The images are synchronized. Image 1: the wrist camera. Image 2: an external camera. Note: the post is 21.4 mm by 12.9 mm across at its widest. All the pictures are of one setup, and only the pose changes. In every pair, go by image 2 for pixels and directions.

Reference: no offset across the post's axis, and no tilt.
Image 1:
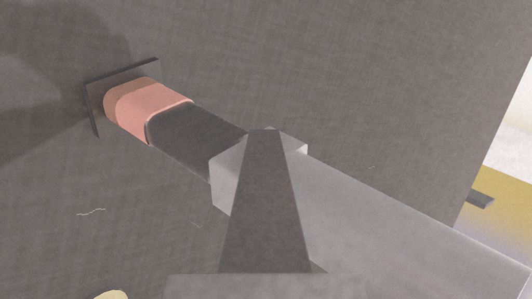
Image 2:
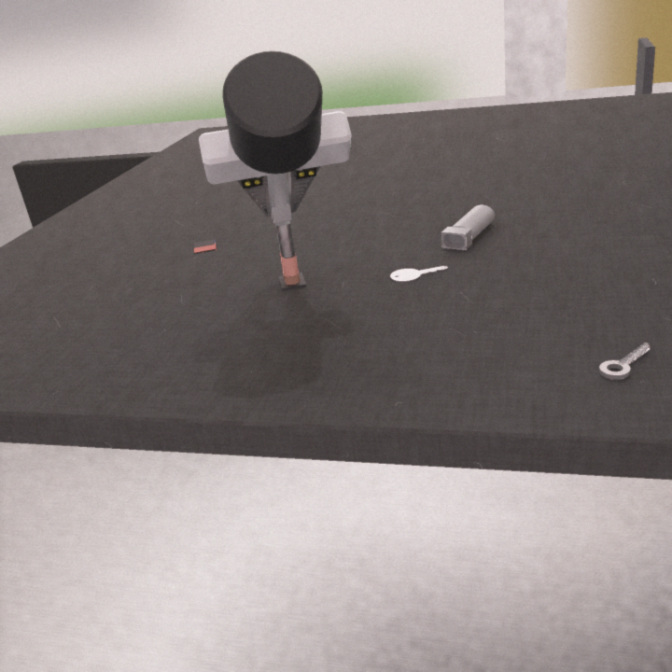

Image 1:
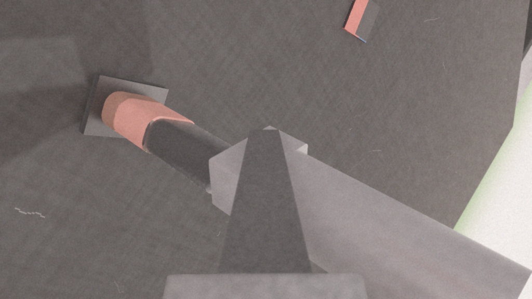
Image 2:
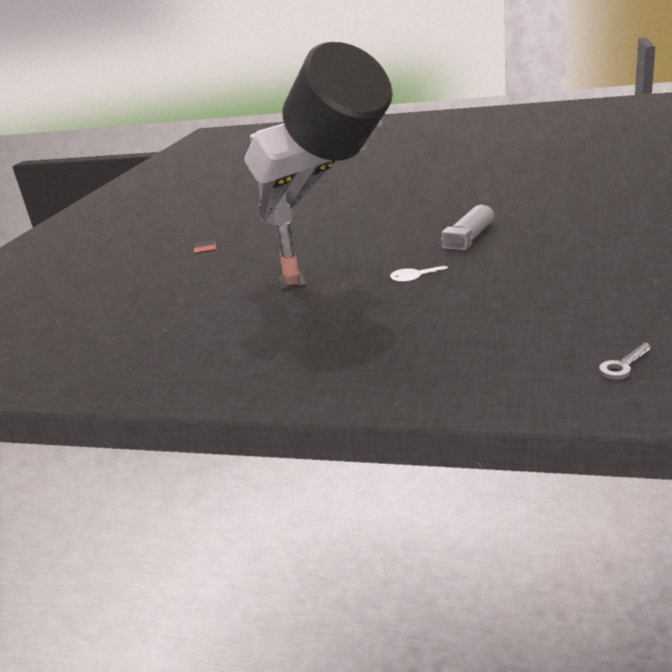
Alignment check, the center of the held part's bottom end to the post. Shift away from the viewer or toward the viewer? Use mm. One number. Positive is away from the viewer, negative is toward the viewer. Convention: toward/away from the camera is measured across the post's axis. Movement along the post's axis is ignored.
0
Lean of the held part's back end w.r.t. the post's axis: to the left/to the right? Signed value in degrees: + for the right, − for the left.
0
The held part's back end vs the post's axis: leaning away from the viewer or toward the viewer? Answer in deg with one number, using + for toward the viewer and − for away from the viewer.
0
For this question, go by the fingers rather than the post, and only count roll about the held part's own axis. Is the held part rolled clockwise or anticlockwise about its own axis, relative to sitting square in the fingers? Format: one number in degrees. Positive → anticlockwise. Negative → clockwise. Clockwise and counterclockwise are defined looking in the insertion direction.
0
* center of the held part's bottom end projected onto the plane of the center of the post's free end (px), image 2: (277, 222)
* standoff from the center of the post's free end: 2 mm

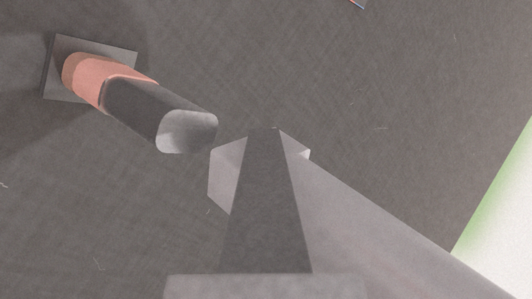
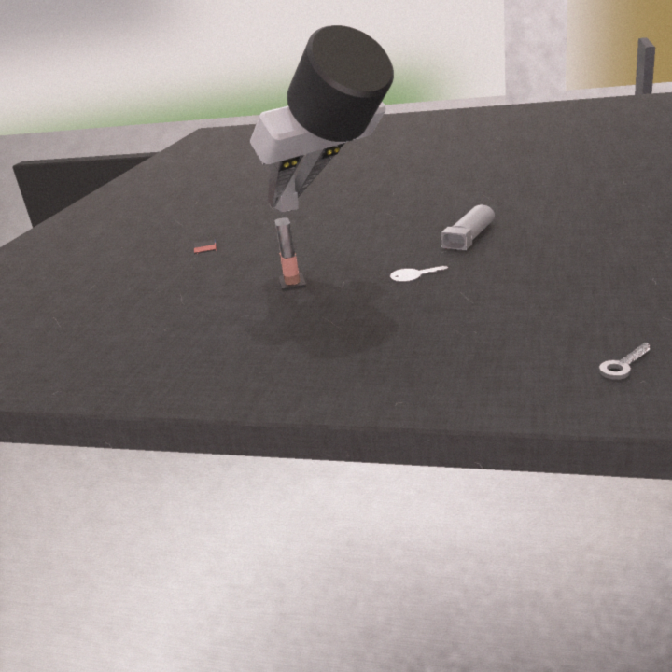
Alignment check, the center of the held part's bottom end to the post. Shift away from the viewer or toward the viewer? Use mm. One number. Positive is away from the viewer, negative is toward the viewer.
-17
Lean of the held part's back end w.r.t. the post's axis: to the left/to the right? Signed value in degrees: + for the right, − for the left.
+5
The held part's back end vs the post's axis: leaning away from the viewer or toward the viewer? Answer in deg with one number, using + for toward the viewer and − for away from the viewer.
0
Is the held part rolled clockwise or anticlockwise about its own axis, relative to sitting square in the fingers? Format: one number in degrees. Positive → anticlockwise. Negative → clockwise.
-7
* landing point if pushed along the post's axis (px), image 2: (285, 215)
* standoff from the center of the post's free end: 8 mm

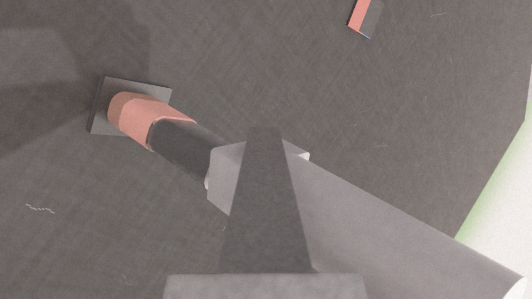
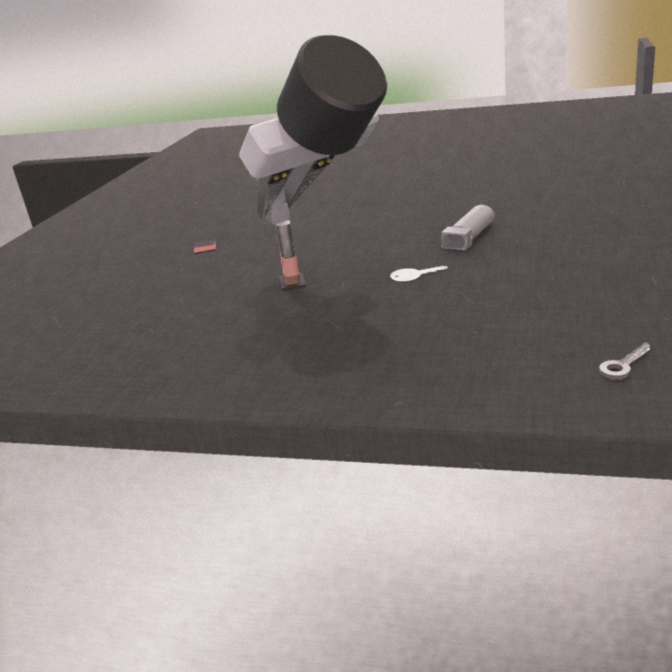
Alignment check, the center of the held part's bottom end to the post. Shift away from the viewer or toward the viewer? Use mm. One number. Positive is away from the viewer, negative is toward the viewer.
+2
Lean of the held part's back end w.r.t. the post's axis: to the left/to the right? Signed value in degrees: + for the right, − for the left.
-1
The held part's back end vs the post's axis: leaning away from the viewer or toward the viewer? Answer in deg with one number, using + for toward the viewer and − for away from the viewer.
+5
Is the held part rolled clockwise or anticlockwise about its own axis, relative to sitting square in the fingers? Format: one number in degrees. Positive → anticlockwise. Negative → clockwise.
-13
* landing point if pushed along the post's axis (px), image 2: (277, 223)
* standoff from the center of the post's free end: 5 mm

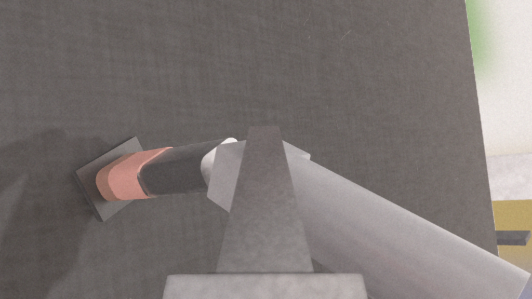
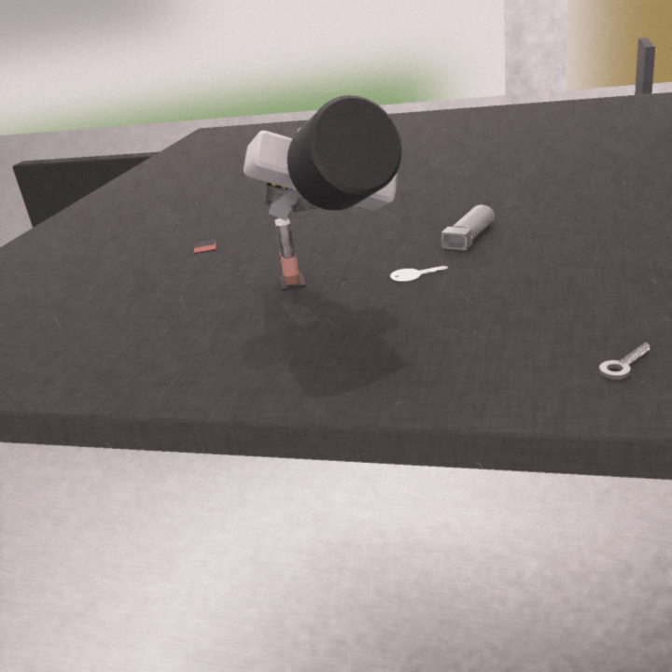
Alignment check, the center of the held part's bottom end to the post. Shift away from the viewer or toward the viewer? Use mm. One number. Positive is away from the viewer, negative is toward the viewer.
+4
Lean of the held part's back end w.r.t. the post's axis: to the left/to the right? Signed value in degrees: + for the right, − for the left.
+27
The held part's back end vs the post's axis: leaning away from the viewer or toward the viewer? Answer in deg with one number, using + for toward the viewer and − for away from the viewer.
+13
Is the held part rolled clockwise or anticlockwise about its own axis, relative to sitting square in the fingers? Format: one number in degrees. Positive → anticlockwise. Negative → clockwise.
-19
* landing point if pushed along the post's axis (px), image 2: (282, 223)
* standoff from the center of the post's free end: 11 mm

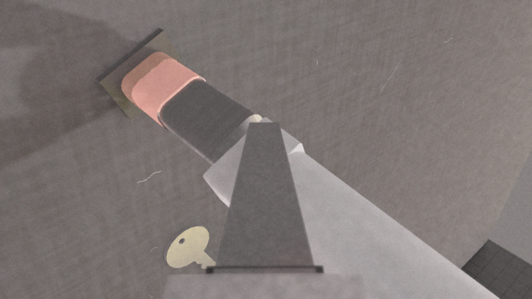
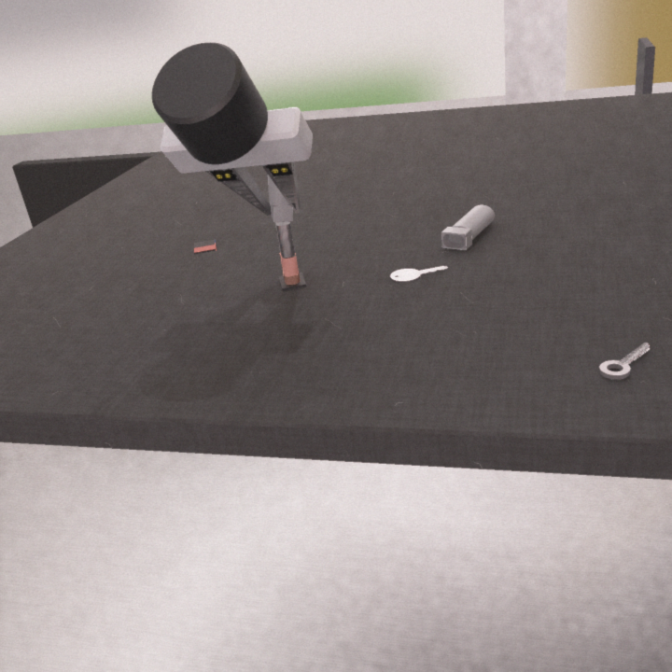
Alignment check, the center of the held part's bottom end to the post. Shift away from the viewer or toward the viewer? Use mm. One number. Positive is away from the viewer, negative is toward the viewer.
+4
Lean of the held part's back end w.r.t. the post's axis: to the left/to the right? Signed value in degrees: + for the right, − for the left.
+6
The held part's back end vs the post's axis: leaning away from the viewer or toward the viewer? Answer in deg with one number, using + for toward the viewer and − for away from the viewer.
+1
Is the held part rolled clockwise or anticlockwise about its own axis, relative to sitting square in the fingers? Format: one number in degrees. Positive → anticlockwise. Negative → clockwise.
+26
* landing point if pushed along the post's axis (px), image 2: (282, 223)
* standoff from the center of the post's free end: 5 mm
